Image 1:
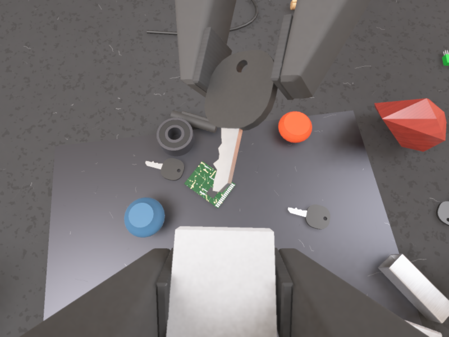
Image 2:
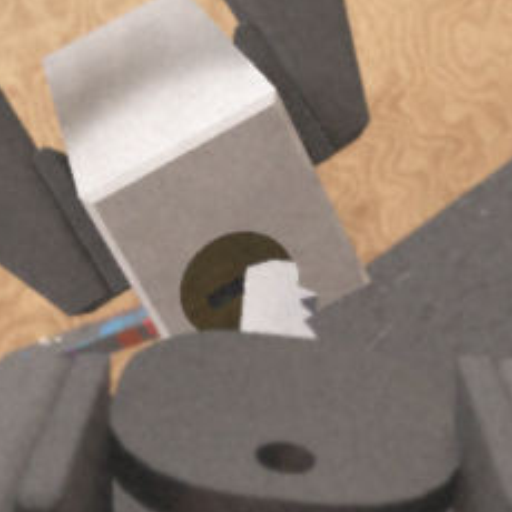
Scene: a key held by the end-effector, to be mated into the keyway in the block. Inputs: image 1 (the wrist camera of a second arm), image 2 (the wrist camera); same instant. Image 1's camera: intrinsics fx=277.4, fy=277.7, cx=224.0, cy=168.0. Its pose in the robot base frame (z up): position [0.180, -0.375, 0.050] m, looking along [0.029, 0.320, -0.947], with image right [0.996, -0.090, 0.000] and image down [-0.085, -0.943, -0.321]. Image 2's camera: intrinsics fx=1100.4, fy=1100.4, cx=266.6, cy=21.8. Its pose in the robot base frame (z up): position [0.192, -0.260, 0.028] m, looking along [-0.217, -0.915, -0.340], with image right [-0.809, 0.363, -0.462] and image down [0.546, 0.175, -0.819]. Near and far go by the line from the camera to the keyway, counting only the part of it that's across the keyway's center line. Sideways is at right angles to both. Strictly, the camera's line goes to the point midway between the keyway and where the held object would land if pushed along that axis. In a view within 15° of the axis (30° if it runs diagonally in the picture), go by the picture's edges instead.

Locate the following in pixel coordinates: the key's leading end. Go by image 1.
(217, 191)
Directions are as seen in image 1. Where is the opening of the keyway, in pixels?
(233, 234)
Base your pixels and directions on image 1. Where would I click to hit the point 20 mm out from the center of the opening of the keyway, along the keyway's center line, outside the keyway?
(234, 171)
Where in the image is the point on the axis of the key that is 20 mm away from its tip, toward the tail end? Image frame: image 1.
(231, 125)
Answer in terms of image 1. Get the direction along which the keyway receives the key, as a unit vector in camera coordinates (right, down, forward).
[-0.03, 0.95, -0.33]
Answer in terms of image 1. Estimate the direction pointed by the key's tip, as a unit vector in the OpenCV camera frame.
[-0.21, 0.97, -0.08]
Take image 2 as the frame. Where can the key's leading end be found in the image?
(283, 270)
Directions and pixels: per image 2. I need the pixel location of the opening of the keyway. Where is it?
(238, 286)
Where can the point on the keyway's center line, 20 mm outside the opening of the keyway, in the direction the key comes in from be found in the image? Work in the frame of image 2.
(290, 386)
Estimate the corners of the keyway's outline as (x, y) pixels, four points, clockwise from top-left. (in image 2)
(204, 296), (264, 262), (272, 276), (212, 311)
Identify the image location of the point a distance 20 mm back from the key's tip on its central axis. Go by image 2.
(283, 357)
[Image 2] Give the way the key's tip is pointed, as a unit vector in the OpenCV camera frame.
[0.01, -0.13, 0.99]
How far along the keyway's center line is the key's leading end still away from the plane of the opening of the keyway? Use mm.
11.6 mm
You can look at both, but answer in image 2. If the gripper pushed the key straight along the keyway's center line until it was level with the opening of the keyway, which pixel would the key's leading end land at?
(253, 221)
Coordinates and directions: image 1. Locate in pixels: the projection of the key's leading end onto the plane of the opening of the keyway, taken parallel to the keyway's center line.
(215, 232)
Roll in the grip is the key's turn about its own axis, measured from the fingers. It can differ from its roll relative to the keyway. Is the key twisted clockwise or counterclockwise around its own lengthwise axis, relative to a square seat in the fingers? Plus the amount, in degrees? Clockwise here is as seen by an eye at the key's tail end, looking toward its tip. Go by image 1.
clockwise, 6 degrees
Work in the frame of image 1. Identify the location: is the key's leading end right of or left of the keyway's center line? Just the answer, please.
left
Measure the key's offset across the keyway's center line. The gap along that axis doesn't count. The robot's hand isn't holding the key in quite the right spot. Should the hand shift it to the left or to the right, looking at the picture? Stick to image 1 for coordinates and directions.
It should shift it to the right.
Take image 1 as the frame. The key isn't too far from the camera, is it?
No, it isn't.
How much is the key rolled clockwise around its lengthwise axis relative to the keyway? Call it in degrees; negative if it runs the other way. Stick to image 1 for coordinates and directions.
+32
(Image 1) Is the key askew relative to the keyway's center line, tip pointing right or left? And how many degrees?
left, 11 degrees
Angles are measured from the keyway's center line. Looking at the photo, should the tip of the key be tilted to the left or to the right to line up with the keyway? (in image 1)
To the right.
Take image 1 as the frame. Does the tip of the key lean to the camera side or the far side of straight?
It leans to the far side, by 14°.
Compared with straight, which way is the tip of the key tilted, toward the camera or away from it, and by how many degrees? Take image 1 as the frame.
Away from the camera, 14°
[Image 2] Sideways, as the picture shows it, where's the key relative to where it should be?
Too far right
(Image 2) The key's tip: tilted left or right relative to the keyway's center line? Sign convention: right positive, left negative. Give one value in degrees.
+11
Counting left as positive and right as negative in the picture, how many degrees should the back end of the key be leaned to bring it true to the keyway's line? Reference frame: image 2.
-11°
